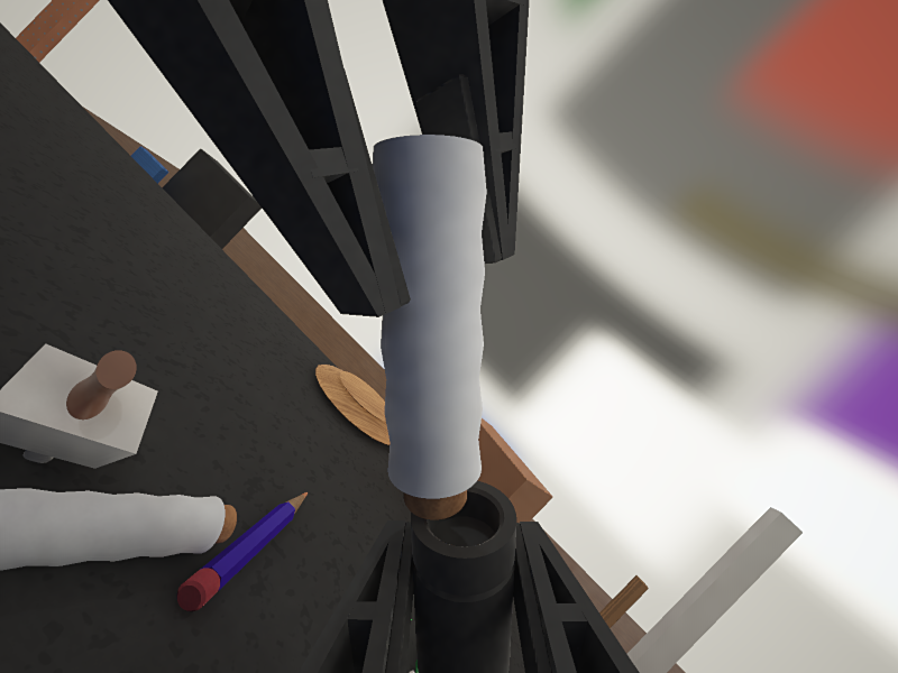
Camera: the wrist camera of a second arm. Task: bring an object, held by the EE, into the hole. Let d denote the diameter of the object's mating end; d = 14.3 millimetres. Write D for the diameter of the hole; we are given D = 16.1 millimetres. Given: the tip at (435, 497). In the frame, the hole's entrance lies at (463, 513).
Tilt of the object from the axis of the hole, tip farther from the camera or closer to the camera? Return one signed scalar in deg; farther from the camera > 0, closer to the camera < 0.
0
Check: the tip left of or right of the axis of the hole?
left
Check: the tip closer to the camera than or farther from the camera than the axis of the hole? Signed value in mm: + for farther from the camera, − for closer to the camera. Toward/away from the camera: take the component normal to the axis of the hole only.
3.5
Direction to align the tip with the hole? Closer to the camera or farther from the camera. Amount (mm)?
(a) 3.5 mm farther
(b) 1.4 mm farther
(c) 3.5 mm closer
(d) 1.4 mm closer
c
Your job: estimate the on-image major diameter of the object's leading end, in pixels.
60 px
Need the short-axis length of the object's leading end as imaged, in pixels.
42 px
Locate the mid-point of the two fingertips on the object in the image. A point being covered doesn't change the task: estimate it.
(436, 281)
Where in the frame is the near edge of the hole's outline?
(465, 543)
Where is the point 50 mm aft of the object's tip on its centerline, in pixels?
(430, 274)
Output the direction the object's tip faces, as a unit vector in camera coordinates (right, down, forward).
[0.01, 0.96, 0.27]
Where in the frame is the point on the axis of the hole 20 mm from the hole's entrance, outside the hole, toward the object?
(463, 431)
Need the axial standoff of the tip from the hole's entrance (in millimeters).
1.3 mm
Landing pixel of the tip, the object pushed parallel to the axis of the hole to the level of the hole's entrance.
(435, 502)
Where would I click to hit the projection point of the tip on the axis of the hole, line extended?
(463, 508)
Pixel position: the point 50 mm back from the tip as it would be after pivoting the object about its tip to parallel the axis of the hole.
(430, 274)
